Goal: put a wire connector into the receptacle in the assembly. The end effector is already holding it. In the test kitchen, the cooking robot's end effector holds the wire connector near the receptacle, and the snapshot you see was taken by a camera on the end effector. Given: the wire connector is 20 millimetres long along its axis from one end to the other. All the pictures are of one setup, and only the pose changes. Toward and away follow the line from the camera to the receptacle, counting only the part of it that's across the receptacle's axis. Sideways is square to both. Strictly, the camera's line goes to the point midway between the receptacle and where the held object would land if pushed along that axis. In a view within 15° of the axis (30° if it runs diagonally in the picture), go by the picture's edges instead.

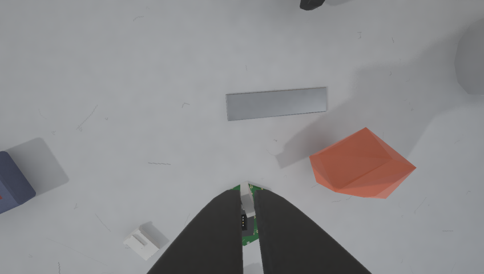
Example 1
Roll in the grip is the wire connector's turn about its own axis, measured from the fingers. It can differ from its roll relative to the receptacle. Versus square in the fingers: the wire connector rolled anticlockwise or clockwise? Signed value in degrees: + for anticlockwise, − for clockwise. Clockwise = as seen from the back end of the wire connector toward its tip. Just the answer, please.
19

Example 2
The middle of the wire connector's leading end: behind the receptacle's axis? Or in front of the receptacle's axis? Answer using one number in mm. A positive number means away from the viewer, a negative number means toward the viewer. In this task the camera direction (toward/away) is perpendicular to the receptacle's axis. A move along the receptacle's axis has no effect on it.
-25

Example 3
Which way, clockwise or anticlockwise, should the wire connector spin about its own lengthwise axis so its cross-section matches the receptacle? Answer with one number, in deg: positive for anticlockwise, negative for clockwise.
-19

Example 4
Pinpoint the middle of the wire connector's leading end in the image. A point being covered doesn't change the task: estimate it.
[246, 190]

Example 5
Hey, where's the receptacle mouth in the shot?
[243, 222]

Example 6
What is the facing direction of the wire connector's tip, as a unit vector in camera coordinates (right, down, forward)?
[-0.02, -0.17, 0.99]

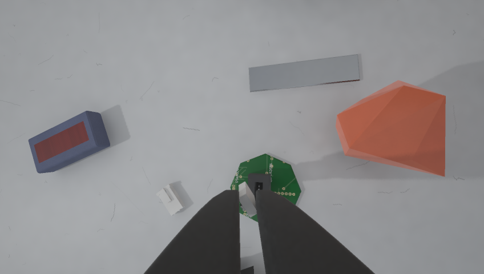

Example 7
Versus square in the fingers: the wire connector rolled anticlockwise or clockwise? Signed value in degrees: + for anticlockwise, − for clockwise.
31

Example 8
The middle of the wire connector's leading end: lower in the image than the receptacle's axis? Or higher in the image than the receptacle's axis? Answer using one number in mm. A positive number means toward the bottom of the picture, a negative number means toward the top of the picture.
-2

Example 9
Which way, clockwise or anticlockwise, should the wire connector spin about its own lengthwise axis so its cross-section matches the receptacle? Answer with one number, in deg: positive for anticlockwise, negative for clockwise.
-31

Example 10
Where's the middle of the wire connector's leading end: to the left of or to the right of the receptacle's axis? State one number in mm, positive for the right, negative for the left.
-6

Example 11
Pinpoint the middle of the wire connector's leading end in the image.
[246, 190]

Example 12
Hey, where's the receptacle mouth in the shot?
[258, 191]

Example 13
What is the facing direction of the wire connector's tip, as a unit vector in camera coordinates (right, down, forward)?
[-0.02, -0.17, 0.99]

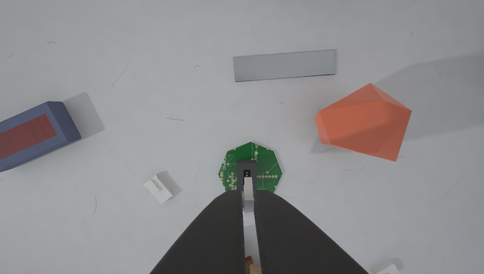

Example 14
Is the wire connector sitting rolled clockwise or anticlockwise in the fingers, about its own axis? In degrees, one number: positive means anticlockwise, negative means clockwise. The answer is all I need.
0

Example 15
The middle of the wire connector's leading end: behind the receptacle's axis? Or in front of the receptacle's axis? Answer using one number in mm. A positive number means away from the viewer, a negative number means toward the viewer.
-4

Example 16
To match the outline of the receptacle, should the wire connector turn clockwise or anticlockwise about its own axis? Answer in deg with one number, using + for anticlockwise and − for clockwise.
0

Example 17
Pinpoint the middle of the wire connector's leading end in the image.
[247, 184]

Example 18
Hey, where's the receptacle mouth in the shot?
[246, 177]

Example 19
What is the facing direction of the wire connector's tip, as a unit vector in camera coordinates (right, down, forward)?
[-0.01, -0.47, 0.88]

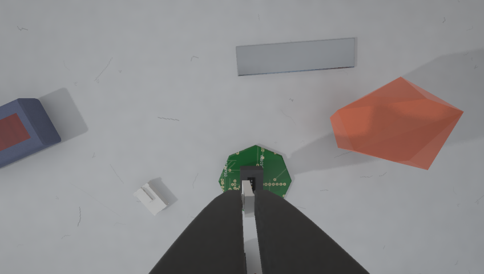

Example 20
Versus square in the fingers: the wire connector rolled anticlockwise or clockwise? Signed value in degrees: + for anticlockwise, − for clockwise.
0

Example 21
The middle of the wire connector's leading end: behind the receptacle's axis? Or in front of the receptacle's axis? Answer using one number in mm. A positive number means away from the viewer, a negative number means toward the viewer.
0

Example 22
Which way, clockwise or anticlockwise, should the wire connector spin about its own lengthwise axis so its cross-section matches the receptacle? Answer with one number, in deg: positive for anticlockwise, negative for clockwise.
0

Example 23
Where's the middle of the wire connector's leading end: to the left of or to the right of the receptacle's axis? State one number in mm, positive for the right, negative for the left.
-4

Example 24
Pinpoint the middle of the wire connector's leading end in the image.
[245, 188]

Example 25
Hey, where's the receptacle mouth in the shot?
[251, 186]

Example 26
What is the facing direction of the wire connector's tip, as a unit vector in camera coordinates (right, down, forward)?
[-0.09, -0.26, 0.96]

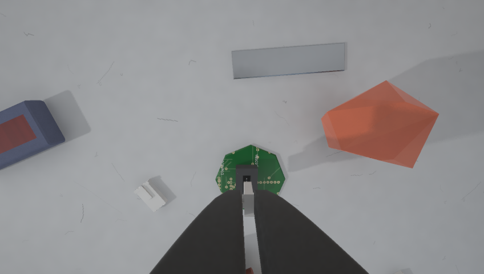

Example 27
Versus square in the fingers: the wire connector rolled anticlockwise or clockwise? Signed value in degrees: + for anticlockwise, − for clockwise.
0

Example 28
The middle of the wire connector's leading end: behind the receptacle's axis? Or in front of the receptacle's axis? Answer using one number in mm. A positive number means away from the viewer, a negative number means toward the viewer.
0

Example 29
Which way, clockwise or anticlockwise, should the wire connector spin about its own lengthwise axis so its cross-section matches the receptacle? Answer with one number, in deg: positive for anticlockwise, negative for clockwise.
0

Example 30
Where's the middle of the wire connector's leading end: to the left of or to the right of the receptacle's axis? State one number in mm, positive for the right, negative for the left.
0

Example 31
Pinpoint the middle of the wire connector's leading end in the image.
[247, 190]

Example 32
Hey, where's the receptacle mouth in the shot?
[246, 184]

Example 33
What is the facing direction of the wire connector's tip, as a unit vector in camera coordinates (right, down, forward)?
[-0.02, -0.17, 0.99]

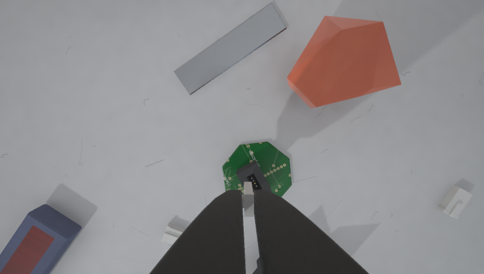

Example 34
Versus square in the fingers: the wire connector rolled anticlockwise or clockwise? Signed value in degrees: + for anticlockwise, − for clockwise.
0

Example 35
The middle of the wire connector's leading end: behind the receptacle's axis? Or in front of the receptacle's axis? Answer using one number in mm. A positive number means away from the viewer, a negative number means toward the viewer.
2

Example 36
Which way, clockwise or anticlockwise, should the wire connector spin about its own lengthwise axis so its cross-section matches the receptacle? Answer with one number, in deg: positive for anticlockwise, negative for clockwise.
29

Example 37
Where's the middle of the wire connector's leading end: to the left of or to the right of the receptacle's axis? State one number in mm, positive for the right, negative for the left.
-5

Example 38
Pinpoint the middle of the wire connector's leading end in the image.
[247, 190]

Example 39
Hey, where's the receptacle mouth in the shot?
[254, 183]

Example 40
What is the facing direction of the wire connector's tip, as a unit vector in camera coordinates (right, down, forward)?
[-0.01, -0.17, 0.99]

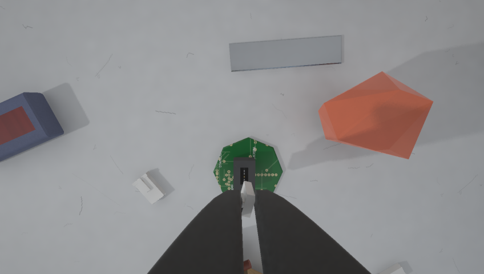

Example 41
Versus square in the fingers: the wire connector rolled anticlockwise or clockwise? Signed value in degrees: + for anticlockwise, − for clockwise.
-15

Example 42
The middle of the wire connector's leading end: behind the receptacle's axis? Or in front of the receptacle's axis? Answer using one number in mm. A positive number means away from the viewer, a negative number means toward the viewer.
4

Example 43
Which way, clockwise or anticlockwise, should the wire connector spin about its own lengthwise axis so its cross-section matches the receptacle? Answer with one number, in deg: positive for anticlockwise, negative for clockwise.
15

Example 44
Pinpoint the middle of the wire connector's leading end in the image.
[245, 189]

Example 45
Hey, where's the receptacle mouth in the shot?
[244, 176]

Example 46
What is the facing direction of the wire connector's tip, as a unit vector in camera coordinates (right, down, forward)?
[-0.07, -0.20, 0.98]
